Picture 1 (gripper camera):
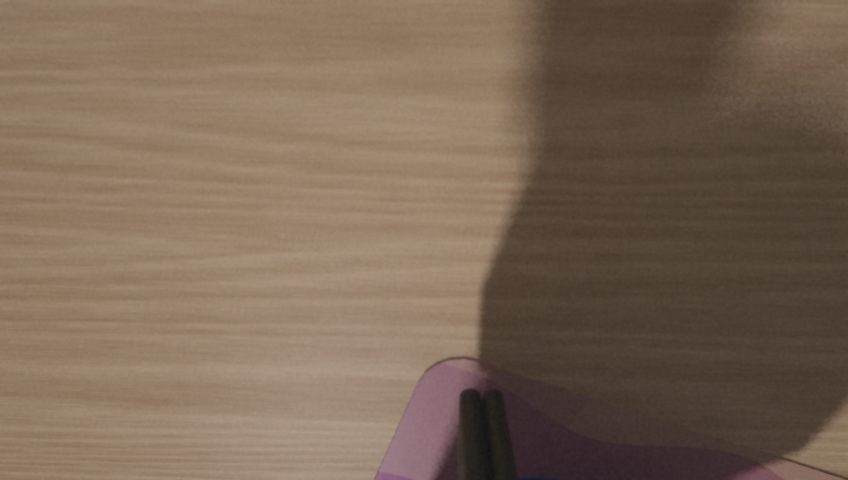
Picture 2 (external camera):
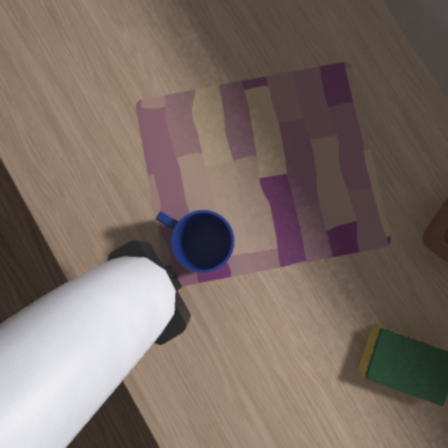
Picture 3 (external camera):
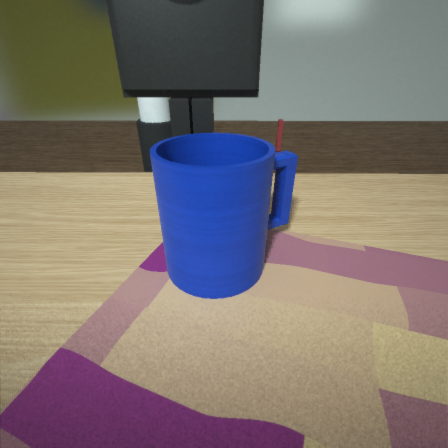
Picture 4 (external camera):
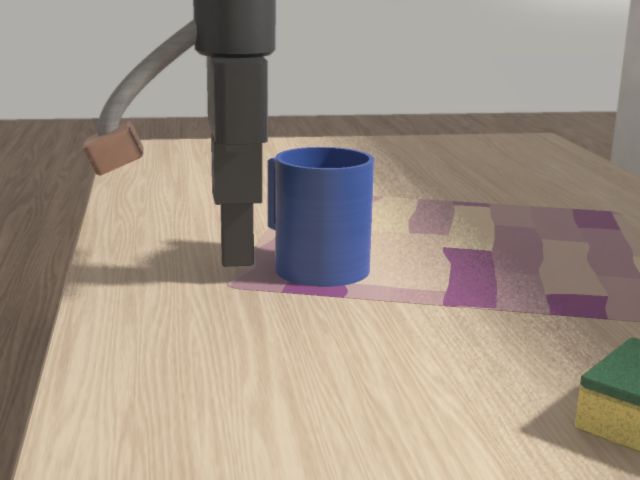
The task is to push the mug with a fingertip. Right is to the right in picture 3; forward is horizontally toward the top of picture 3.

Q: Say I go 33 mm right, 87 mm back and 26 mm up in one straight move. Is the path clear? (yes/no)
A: no
